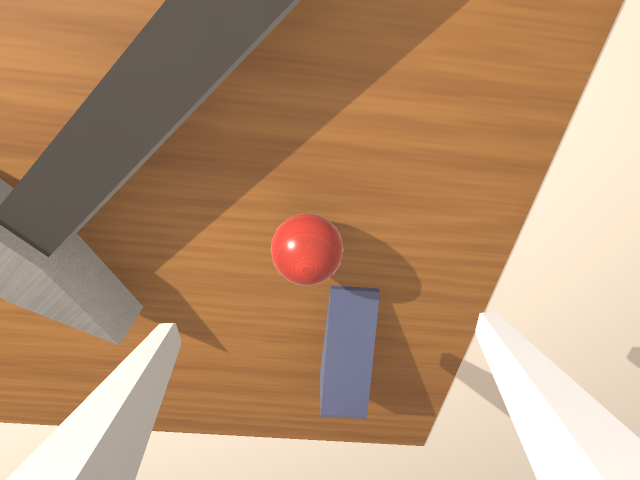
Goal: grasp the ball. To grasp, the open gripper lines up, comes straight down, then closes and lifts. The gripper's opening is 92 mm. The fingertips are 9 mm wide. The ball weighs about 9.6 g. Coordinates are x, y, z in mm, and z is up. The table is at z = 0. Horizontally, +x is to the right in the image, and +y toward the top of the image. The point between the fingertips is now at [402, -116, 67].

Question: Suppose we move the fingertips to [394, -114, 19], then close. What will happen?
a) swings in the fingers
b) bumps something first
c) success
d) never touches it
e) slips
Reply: c

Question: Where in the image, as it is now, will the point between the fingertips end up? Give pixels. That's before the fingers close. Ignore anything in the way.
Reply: [304, 242]

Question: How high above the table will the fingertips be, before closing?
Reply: 19 mm
